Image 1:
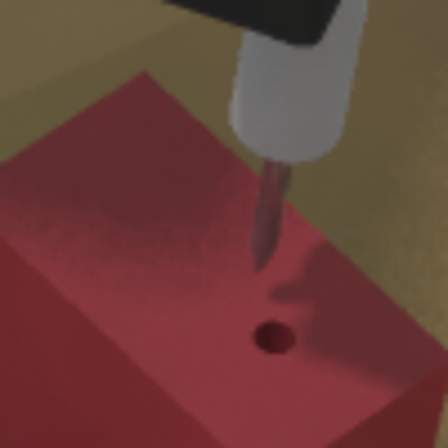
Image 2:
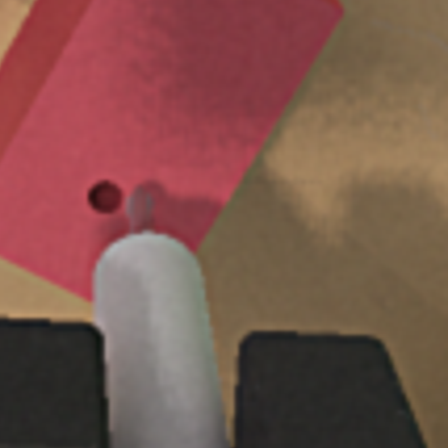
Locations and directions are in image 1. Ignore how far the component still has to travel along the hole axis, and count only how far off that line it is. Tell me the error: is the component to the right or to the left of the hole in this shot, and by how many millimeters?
To the left, 2.3 millimeters

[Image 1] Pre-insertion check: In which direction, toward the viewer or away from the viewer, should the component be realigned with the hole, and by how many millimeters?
Toward the viewer, 3.4 mm

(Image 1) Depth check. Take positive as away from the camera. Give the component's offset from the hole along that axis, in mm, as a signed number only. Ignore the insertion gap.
+3.4

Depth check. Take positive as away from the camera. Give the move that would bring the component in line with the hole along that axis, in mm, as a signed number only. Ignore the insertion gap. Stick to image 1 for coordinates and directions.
-3.4
